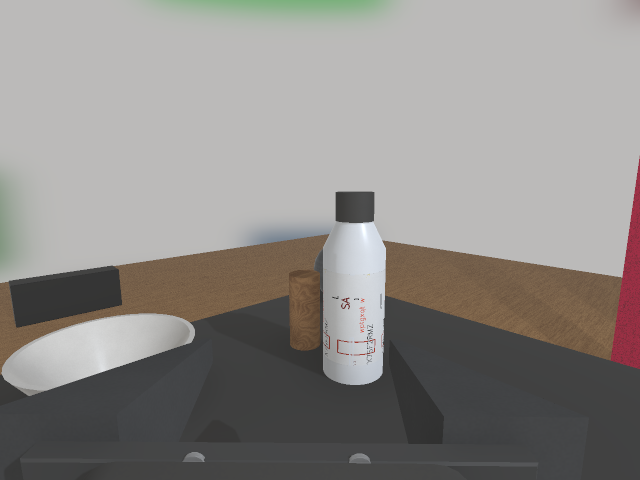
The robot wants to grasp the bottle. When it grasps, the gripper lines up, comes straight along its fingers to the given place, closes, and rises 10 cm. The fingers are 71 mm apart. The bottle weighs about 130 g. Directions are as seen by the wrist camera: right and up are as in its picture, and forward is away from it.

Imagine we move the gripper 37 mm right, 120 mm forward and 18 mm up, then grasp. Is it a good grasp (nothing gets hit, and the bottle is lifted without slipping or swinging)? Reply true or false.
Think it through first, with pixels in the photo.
Open fingertips: [310, 276] and [408, 276]
Their height above the table: 76 mm
Way in: clear.
The fingers overlap it by 18 mm from their tips.
Width at the pads: 44 mm
Once gripped, the pads press on it about 15° from head-on.
Weight: about 130 g
Center of mass: [353, 295]
The pads can hold that.
Answer: true

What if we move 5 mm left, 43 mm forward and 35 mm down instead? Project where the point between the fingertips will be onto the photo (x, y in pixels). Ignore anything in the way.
[295, 393]

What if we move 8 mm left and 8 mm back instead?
[277, 357]

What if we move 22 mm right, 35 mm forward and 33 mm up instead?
[349, 263]

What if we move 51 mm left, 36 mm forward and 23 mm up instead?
[202, 282]

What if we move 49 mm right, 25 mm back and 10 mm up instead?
[443, 343]

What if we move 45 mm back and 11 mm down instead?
[291, 437]

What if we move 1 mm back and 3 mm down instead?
[301, 359]
